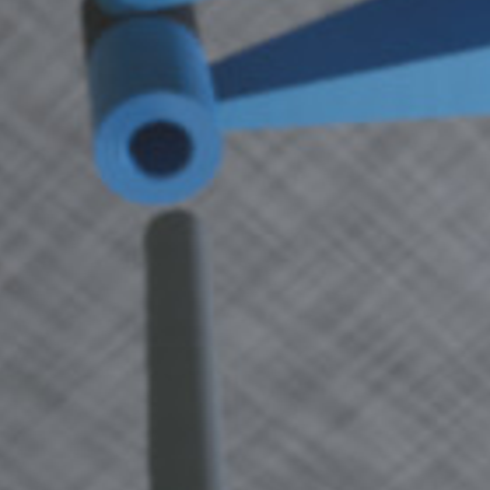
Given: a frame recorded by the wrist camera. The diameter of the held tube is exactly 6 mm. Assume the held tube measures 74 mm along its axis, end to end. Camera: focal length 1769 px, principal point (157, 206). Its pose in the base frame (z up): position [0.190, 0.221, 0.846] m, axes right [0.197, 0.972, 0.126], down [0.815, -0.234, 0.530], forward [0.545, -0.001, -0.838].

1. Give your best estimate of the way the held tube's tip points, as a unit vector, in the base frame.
[0.06, 0.10, -0.99]
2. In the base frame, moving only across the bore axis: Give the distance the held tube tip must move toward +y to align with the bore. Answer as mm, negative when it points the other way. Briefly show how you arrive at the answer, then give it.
Move to the right ≈ -0.3 mm, along [0.06, 1.00, 0.05]
Move away from the viewer ≈ -1.3 mm, along [1.00, -0.06, 0.00]
y: -0.3 × 1.0 + -1.3 × -0.06 = -0.2 mm
=> -0.2
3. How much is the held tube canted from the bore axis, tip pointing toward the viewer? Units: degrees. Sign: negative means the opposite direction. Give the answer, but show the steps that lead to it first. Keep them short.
If it were straight, the held tube would be seen about 34° from end-on
It's seen about 31° from end-on
Its back end leans 34 - 31 = 3° toward the viewer, so its tip points away from the viewer
=> -3
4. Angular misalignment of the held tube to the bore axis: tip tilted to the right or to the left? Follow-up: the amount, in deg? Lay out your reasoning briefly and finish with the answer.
Tip at (175, 236)
30 mm back along its center line: (184, 429)
If it were straight, that would be at (208, 440)
The difference has a component of 22.0 px to the left
At about 12.39 px/mm, that's 22.0 / 12.39 = 1.8 mm
Its back end leans asin(1.8 / 30) = 3° that way, so its tip points to the right
=> 3° right
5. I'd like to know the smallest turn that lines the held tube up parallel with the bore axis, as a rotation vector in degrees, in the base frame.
[-3, 3, 0]
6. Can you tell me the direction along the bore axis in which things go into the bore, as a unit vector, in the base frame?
[0.01, 0.05, -1.00]
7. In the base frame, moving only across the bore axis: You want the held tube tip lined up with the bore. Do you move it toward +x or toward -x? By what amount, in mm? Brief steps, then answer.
Move to the right ≈ -0.3 mm, along [0.06, 1.00, 0.05]
Move away from the viewer ≈ -1.3 mm, along [1.00, -0.06, 0.00]
x: -0.3 × 0.06 + -1.3 × 1.0 = -1.3 mm
=> 1.3 mm -x
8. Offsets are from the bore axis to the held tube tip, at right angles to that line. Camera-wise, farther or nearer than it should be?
Farther
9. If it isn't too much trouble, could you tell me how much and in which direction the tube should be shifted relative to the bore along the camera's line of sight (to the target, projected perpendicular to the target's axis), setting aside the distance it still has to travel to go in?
1.3 mm toward the camera
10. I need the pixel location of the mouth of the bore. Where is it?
(158, 150)
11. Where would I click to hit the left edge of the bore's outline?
(125, 155)
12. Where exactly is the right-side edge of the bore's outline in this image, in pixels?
(191, 145)
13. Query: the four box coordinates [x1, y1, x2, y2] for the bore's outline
[125, 121, 191, 178]
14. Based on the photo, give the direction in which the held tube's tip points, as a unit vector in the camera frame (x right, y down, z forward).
[-0.01, -0.50, 0.86]
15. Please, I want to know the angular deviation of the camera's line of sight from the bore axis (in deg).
31
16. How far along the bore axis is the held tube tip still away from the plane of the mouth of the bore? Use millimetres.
14.0 mm
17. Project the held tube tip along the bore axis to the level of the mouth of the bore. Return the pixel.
(163, 160)
